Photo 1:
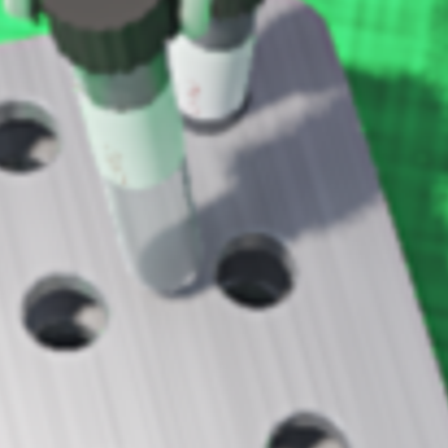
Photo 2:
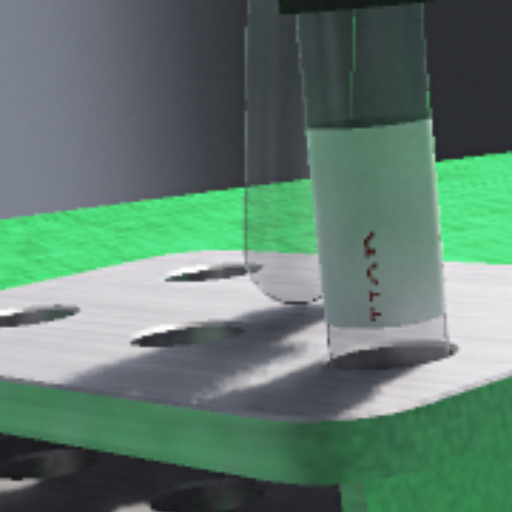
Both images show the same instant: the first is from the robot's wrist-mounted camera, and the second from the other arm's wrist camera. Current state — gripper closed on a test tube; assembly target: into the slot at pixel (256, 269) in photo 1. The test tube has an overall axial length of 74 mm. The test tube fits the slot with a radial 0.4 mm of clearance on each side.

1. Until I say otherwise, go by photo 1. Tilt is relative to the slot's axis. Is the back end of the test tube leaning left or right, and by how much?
Left, 8°

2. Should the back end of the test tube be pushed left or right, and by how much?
Right, 8°

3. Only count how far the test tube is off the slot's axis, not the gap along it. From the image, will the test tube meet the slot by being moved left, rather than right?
No

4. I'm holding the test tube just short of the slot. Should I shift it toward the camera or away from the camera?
I should shift it away from the camera.

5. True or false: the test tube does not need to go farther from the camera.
False
